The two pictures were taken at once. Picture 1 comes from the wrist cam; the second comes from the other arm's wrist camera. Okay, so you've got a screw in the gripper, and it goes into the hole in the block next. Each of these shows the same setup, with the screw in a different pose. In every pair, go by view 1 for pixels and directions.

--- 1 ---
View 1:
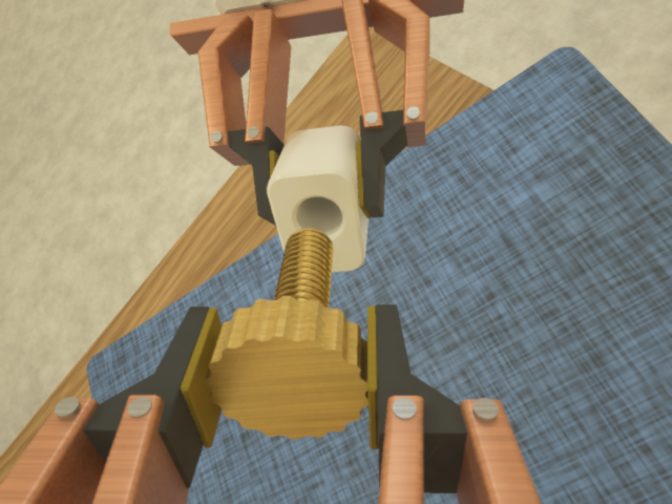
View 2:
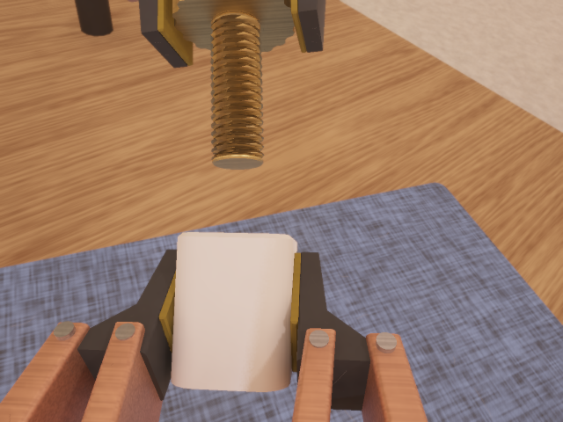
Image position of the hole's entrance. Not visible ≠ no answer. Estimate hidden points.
(318, 219)
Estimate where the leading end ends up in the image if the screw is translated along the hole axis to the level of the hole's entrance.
(318, 212)
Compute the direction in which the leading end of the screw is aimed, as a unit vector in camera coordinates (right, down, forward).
[0.05, -0.61, 0.79]

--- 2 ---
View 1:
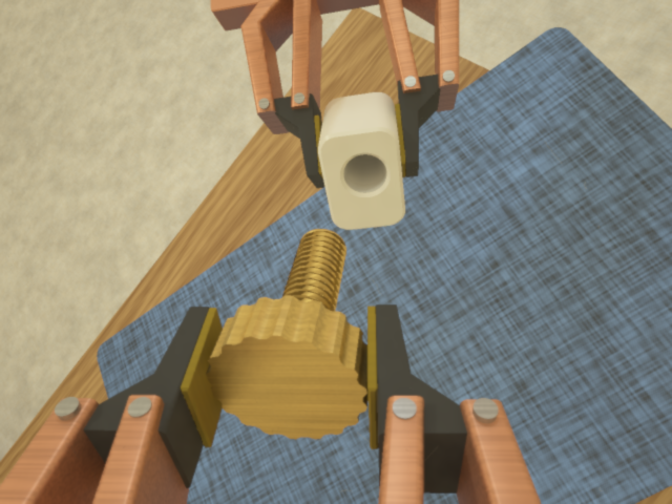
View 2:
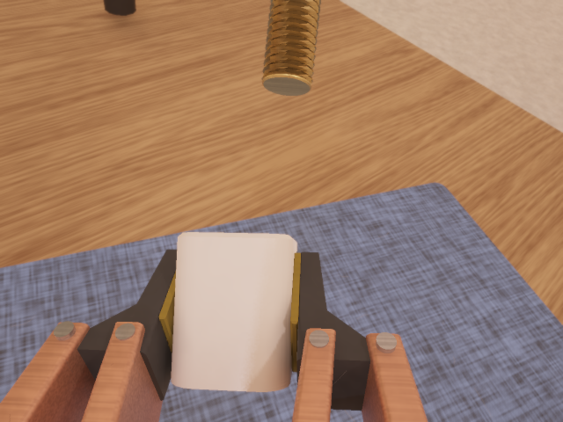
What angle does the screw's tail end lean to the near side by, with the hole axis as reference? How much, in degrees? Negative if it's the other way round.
0
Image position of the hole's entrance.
(365, 175)
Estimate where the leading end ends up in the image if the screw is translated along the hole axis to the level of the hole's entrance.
(331, 178)
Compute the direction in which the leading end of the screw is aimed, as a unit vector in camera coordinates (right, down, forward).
[0.13, -0.60, 0.79]
